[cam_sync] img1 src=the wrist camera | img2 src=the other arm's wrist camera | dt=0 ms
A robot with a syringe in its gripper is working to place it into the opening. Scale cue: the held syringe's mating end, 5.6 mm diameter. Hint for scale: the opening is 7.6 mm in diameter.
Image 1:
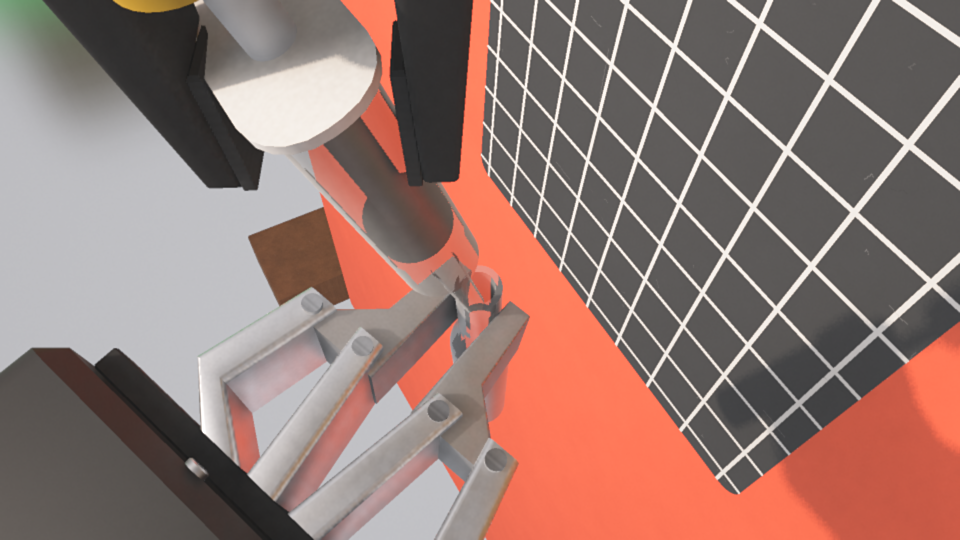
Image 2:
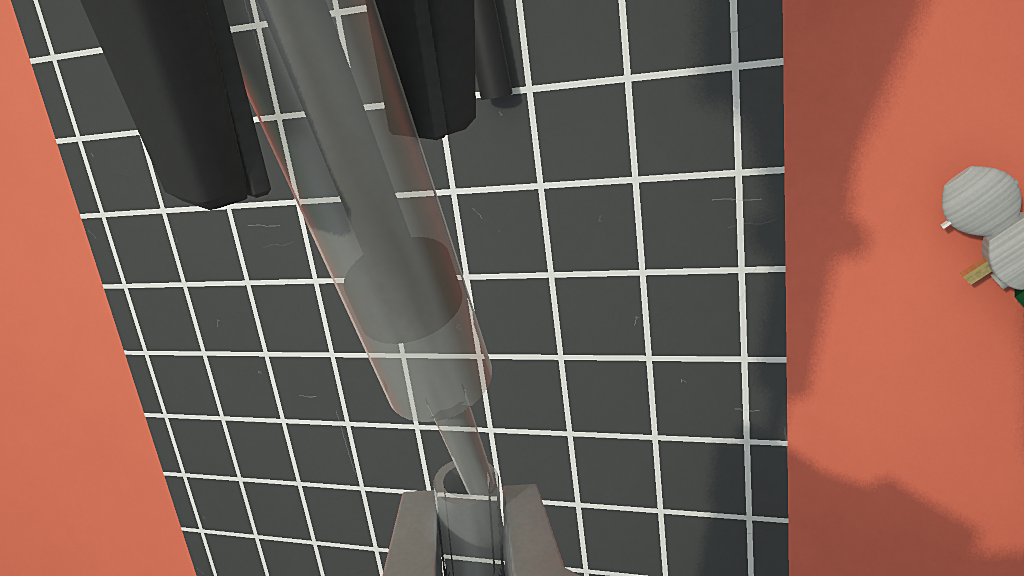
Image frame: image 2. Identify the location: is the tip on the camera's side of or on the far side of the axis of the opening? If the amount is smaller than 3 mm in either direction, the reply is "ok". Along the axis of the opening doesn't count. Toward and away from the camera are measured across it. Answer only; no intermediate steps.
Camera's side

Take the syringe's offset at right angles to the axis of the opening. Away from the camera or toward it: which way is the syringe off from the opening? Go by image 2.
toward

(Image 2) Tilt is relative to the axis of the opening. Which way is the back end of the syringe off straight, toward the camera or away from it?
Toward the camera, by 9°.

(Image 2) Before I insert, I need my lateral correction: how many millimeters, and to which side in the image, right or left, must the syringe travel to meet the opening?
2.2 mm, left

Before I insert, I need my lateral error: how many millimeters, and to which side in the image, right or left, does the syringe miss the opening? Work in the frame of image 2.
2.2 mm, right

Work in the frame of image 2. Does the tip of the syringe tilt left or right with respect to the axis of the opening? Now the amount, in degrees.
11° right
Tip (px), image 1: (473, 303)
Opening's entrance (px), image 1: (478, 287)
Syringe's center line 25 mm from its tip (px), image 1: (438, 256)
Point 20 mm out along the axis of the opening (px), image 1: (477, 249)
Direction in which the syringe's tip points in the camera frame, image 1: [0.25, 0.38, 0.89]
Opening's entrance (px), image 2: (466, 480)
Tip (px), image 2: (480, 485)
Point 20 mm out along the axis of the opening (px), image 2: (457, 380)
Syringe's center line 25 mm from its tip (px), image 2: (437, 374)
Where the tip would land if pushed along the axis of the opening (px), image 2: (481, 498)
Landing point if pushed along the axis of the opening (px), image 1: (474, 307)
